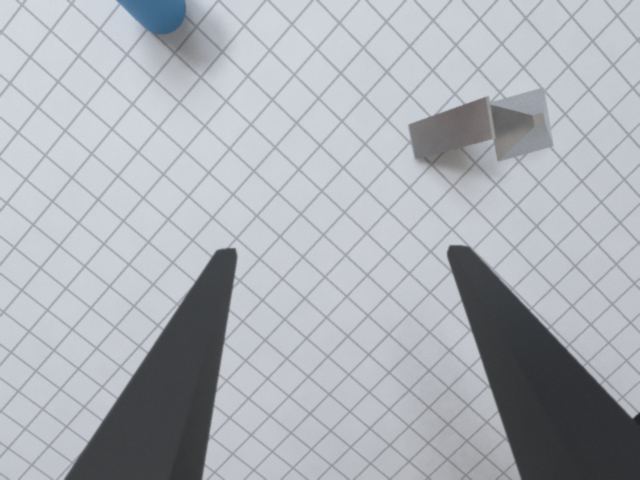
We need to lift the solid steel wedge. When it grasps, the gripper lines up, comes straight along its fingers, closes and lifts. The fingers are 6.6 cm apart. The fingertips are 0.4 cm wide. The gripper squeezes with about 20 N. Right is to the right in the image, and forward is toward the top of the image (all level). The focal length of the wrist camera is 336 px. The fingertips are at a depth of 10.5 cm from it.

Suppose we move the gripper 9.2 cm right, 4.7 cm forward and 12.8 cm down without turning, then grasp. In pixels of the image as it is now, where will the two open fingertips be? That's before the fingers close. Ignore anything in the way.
(413, 147) and (509, 146)

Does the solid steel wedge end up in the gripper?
No.

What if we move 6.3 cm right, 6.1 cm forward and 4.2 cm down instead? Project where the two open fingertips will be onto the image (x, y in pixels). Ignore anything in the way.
(407, 87) and (564, 87)

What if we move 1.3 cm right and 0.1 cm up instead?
(277, 252) and (490, 249)

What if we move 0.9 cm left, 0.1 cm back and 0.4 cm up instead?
(203, 257) and (423, 254)
